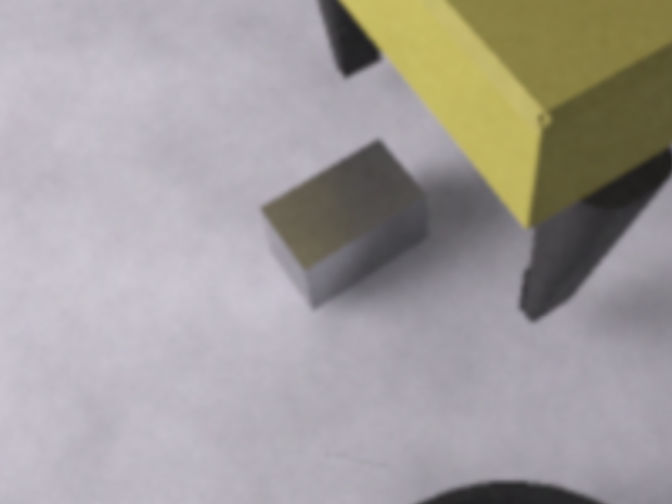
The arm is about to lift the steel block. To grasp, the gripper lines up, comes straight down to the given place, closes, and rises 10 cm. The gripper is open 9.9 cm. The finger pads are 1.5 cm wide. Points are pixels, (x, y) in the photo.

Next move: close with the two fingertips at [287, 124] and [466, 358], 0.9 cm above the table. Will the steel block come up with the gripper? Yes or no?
Yes
